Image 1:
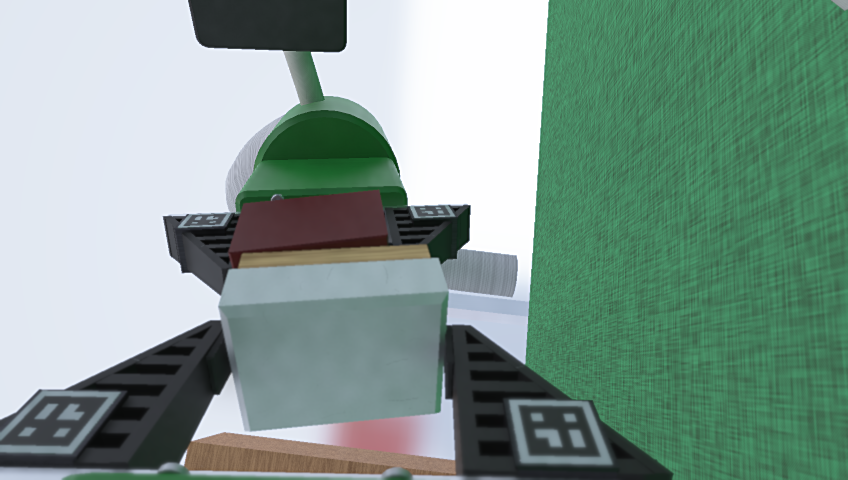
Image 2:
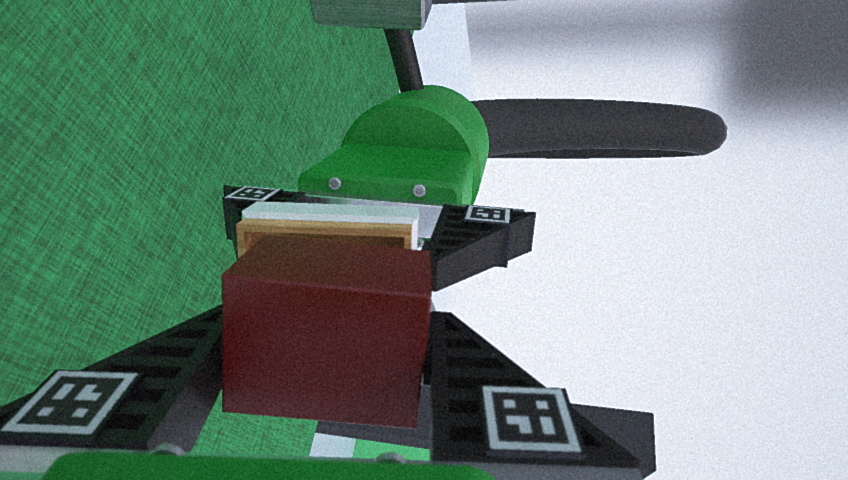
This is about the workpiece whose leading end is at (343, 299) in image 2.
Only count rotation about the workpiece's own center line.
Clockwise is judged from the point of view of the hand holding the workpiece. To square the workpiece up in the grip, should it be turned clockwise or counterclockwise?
counterclockwise
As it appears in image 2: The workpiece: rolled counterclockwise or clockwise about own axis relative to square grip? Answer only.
clockwise
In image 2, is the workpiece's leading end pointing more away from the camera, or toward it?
away
